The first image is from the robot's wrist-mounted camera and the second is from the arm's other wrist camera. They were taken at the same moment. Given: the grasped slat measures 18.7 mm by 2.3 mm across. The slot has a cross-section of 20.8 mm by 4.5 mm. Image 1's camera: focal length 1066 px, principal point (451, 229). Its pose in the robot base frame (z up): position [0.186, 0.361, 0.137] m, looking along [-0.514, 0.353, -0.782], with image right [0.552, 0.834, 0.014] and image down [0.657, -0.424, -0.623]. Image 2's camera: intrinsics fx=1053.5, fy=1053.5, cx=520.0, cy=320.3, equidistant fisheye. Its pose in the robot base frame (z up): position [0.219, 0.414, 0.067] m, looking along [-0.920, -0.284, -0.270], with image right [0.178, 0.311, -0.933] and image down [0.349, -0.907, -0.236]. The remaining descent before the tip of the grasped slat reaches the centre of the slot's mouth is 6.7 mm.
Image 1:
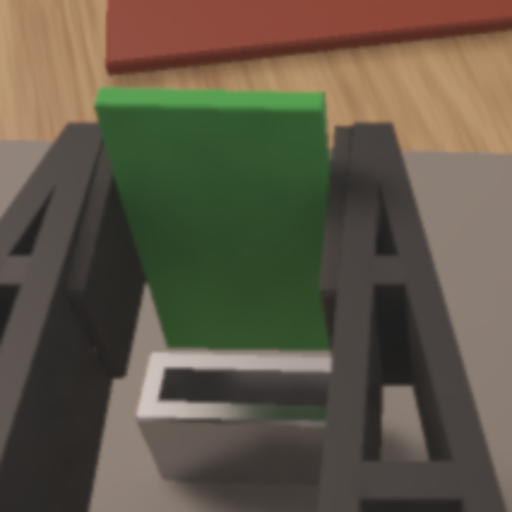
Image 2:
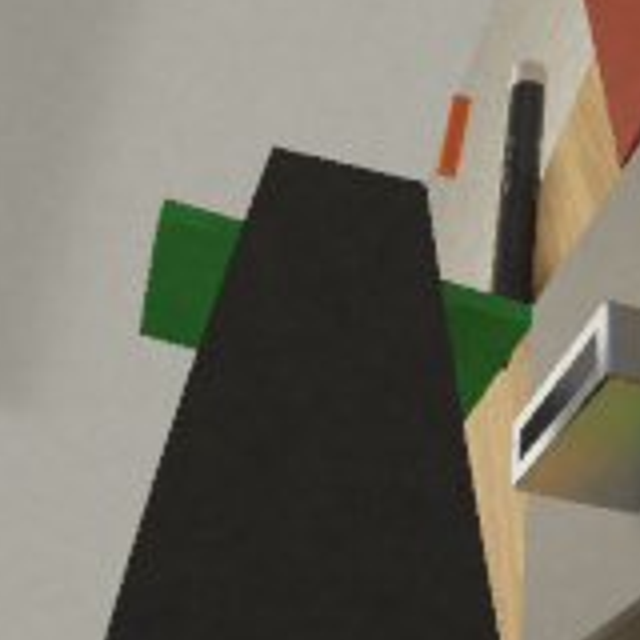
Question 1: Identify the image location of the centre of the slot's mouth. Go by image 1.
(253, 386)
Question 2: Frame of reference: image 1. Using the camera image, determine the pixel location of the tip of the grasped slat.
(256, 342)
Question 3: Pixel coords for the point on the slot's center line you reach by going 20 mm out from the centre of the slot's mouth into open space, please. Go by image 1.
(226, 281)
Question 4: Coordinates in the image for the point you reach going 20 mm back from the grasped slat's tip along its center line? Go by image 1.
(233, 220)
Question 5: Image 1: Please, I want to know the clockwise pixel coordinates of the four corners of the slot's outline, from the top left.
(164, 366), (348, 371), (345, 407), (156, 401)
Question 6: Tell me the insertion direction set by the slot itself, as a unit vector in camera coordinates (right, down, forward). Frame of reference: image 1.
[-0.01, 0.62, 0.78]
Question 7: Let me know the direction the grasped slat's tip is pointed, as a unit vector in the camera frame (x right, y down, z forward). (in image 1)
[-0.03, 0.65, 0.76]
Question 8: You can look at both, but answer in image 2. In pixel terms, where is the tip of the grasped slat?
(497, 368)
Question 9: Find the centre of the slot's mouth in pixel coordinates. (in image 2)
(555, 400)
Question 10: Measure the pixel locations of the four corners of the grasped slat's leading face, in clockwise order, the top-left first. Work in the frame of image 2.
(533, 306), (532, 325), (465, 423), (466, 405)
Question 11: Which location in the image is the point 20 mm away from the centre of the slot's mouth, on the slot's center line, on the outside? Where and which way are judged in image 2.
(363, 356)
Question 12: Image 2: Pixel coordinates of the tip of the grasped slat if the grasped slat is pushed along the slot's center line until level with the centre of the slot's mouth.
(559, 383)
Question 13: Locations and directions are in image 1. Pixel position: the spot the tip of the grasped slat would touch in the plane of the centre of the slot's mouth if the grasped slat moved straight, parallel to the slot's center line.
(264, 374)
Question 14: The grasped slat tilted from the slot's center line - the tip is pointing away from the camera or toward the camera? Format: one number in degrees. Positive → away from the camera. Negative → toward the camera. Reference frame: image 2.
0
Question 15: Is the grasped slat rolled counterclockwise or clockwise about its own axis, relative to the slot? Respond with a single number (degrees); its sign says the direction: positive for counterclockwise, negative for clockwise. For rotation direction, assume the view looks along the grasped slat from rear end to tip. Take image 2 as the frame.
1
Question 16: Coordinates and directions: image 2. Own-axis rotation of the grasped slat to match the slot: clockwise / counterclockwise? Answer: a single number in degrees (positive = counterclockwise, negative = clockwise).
-1
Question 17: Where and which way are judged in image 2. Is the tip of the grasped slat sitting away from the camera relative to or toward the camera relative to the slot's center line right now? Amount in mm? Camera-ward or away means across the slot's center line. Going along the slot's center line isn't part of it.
Away, 0.1 mm
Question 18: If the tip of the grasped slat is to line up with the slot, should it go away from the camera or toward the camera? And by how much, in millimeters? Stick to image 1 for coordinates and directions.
Toward, 1.2 mm
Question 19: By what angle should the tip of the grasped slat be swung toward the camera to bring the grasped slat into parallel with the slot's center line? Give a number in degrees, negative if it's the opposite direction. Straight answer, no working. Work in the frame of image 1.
-1
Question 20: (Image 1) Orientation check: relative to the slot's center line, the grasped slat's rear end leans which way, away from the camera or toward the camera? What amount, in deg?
Away, 1°
